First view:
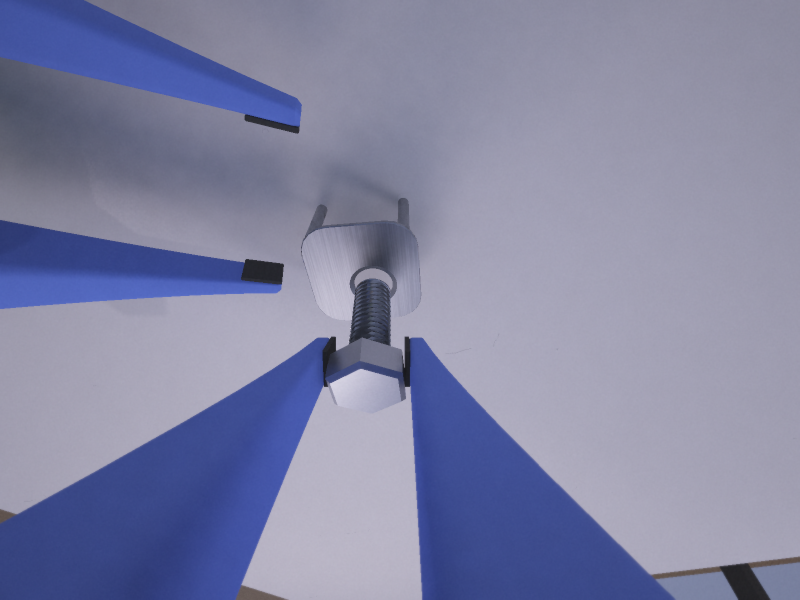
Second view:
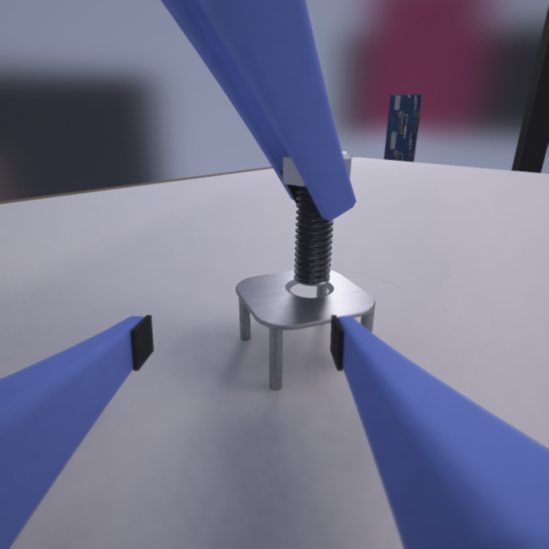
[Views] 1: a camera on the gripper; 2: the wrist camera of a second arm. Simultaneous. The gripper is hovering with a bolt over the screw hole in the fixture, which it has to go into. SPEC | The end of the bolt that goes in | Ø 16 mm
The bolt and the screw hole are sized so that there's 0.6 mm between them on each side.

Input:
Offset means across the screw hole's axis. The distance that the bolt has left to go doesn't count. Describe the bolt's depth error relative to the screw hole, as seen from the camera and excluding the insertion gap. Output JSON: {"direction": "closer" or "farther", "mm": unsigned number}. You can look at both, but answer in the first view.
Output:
{"direction": "farther", "mm": 0.8}
